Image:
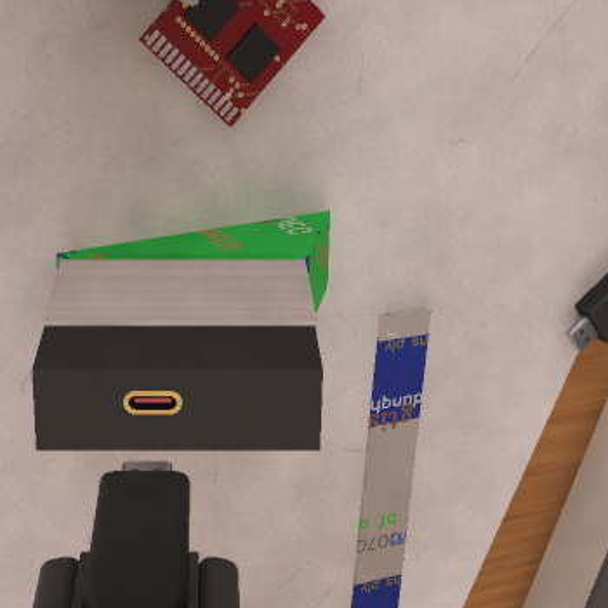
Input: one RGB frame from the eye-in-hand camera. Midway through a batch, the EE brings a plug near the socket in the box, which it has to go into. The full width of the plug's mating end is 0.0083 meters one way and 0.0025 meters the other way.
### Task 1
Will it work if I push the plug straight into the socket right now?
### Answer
Yes. It's lined up and straight, so slide it straight in.
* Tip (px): [147, 466]
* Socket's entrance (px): [152, 402]
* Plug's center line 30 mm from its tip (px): [137, 577]
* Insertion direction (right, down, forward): [0.00, -0.35, 0.94]
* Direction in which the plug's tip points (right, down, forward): [0.00, -0.35, 0.94]
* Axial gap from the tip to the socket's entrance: 22.0 mm
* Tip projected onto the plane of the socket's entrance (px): [152, 402]
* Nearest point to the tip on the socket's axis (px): [147, 466]
